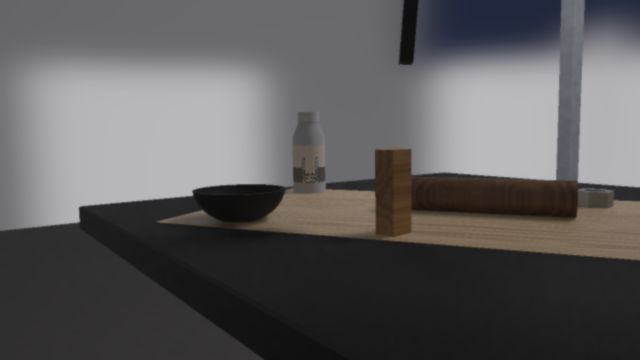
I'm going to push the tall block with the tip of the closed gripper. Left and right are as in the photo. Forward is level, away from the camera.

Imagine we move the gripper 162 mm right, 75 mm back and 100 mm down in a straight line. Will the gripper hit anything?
No.
